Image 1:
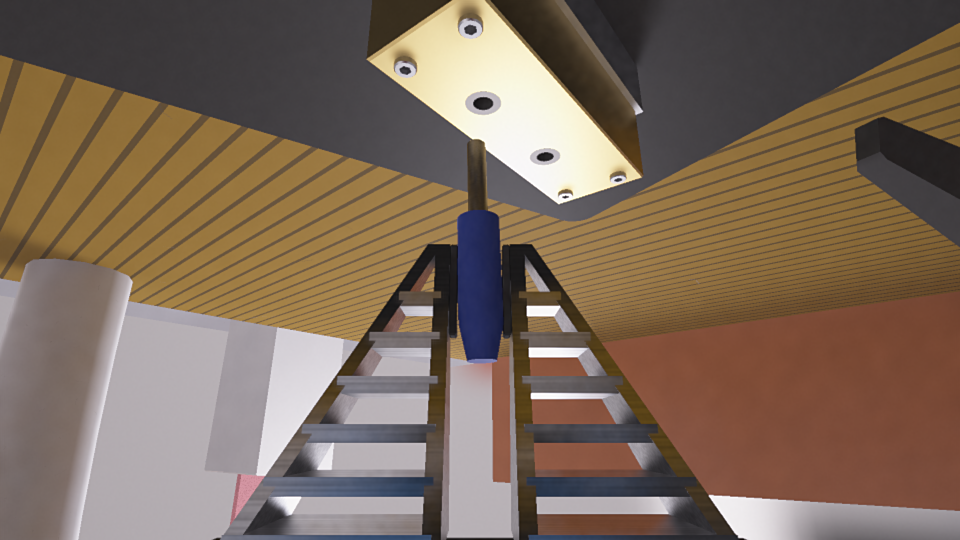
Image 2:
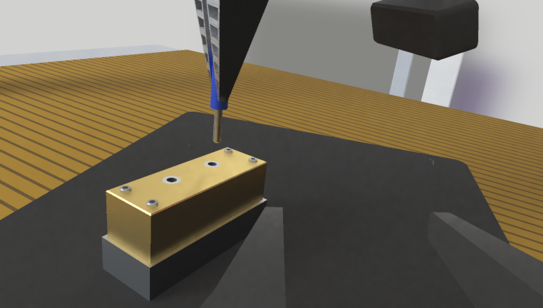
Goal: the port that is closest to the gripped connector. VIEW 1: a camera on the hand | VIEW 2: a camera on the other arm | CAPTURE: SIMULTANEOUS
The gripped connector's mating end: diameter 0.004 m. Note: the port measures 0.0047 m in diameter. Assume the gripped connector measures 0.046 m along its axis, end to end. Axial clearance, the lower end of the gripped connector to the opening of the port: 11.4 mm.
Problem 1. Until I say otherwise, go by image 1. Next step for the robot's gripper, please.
Move the gripped connector 2 mm right and 2 mm to the far side. Then push it straight in.

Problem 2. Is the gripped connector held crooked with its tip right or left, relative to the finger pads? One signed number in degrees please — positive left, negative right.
1.5
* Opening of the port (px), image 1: [483, 103]
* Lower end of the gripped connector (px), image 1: [476, 142]
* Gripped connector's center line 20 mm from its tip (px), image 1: [478, 228]
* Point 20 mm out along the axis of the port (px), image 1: [483, 182]
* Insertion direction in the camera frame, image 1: [0.00, -0.94, 0.34]
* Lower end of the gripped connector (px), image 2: [216, 141]
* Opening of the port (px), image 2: [212, 164]
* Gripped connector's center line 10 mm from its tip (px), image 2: [217, 123]
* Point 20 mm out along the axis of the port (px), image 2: [214, 126]
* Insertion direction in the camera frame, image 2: [-0.11, 0.92, 0.37]
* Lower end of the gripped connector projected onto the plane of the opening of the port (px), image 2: [215, 162]
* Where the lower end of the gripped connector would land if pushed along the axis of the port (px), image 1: [476, 98]

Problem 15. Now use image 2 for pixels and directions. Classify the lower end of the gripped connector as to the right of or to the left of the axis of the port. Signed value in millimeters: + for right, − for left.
1

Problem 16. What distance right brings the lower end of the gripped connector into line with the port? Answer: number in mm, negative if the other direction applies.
-1

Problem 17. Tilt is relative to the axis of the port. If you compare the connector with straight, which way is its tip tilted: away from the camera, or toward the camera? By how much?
Away from the camera, 1.5 degrees

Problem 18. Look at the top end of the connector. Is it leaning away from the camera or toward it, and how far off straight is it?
Toward the camera, 1.5 degrees
